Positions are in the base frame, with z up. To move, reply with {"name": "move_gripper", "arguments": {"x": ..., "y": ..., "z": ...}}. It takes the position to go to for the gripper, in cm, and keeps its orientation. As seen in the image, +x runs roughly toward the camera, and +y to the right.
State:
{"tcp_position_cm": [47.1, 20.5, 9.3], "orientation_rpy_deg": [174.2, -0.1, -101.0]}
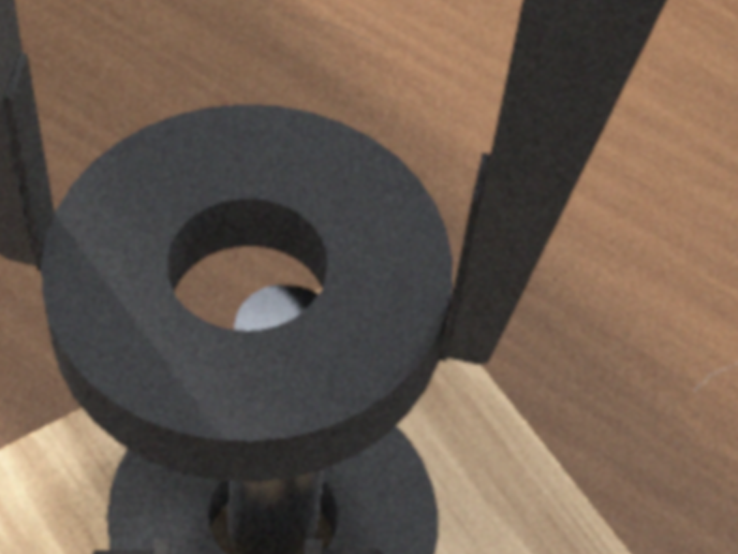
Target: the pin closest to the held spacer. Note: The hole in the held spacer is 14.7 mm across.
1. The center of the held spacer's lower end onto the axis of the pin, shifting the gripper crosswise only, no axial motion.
{"name": "move_gripper", "arguments": {"x": 47.1, "y": 20.9, "z": 9.3}}
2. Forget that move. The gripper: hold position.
{"name": "move_gripper", "arguments": {"x": 47.1, "y": 20.5, "z": 9.3}}
